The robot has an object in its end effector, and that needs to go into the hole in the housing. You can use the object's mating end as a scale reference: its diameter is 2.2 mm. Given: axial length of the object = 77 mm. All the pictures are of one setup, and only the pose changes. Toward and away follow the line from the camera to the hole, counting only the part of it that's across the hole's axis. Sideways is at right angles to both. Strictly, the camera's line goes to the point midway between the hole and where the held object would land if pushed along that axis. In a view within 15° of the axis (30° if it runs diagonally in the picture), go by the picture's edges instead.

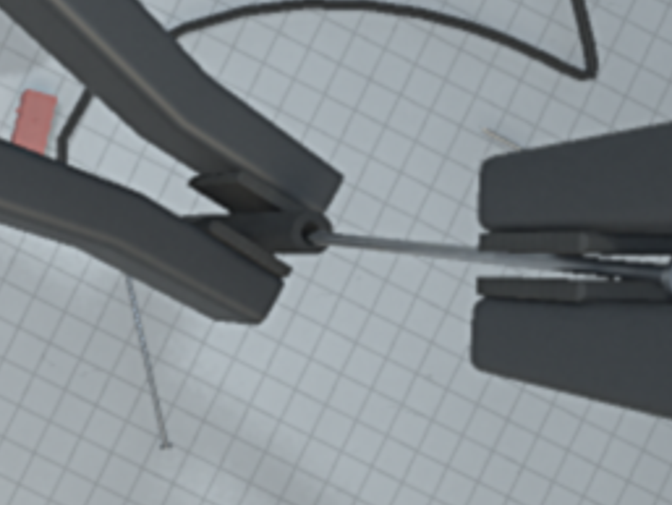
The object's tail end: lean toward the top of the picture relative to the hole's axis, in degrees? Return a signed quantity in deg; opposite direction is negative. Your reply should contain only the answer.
-3
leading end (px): x=308, y=237
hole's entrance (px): x=312, y=232

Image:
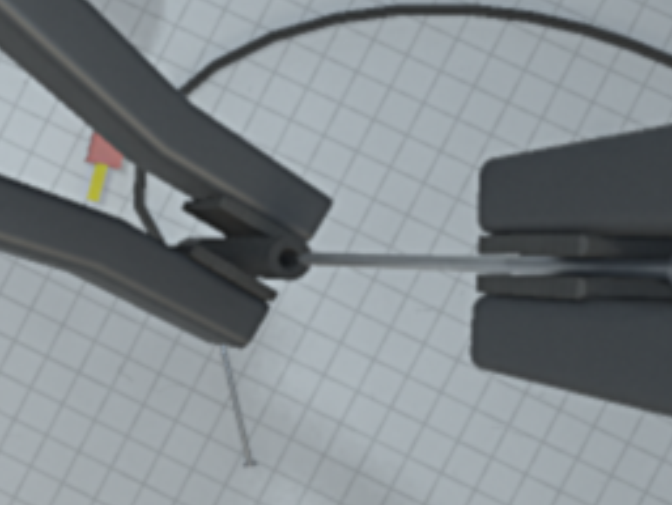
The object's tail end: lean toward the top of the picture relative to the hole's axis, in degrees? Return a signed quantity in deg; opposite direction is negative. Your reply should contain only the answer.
0
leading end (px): x=298, y=258
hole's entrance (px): x=290, y=258

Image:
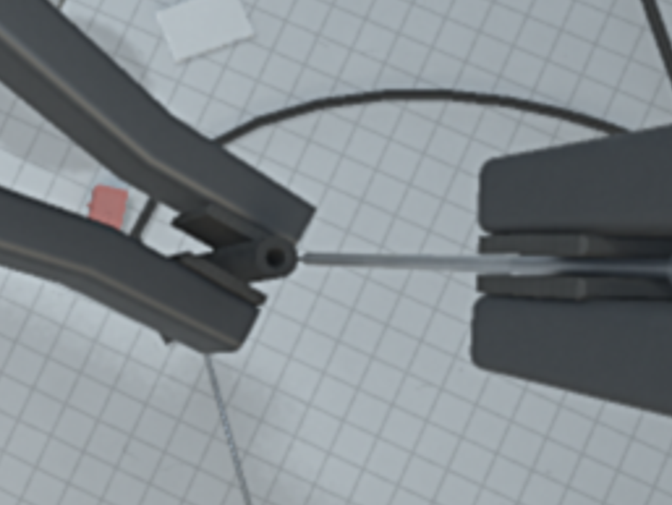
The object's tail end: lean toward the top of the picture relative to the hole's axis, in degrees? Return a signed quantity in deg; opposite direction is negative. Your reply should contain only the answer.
-6
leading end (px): x=298, y=258
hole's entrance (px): x=277, y=257

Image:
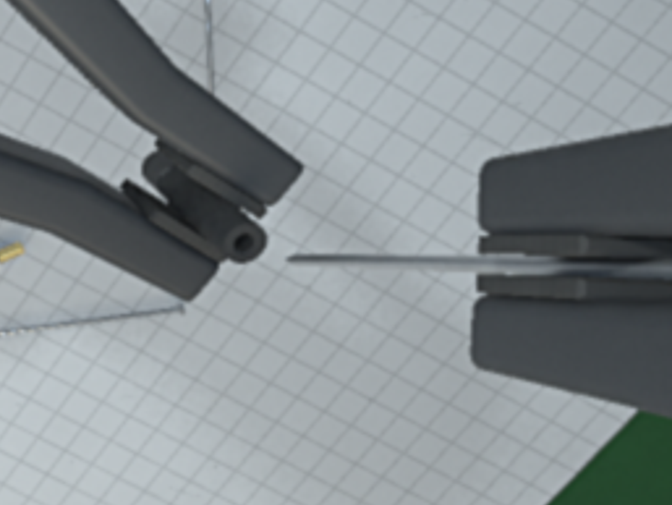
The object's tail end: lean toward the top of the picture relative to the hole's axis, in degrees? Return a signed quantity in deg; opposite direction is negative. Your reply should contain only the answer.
19
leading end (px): x=285, y=259
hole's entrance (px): x=245, y=243
